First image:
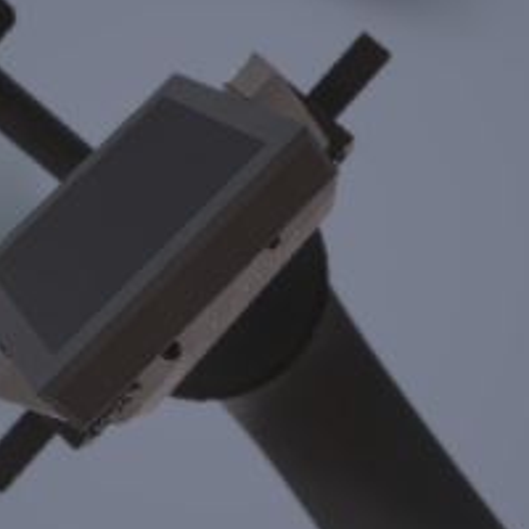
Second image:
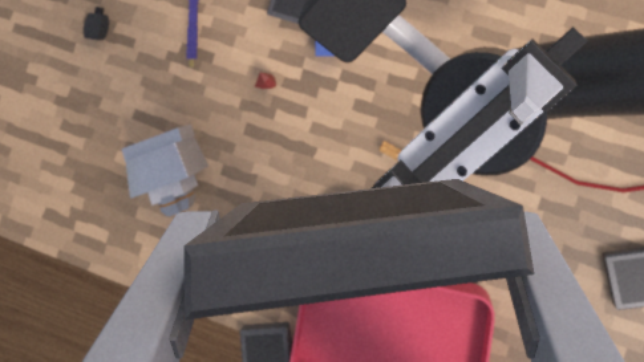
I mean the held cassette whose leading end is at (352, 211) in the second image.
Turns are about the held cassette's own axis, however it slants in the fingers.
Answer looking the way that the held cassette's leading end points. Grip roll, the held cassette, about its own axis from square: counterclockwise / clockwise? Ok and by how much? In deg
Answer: 6° counterclockwise
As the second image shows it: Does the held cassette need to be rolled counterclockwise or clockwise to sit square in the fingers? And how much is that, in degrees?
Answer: 6° clockwise
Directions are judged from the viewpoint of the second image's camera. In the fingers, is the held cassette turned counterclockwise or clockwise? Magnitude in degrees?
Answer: 6° counterclockwise
